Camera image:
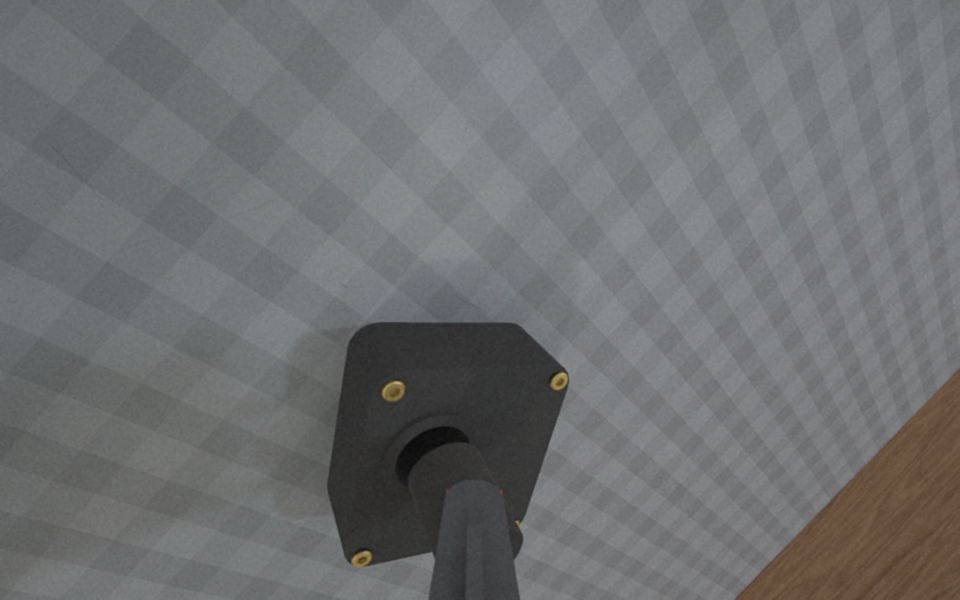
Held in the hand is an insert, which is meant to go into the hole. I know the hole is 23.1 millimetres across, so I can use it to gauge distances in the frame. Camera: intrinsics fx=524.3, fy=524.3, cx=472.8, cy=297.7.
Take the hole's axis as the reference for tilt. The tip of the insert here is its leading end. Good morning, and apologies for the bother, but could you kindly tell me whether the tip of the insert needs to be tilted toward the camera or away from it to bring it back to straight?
Away
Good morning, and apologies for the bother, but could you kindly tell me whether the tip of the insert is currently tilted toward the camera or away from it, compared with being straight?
Toward
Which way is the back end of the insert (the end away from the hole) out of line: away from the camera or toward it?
Away from the camera
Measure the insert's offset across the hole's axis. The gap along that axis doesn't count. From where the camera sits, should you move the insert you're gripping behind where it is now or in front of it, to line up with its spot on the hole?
In front
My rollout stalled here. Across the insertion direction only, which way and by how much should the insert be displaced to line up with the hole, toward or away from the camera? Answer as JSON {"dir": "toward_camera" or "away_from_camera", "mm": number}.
{"dir": "toward_camera", "mm": 3.2}
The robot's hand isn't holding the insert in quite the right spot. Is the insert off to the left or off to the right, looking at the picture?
It's off to the right.
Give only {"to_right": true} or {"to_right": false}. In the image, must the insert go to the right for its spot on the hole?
{"to_right": false}
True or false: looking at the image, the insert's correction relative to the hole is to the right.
False
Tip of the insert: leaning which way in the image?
Right
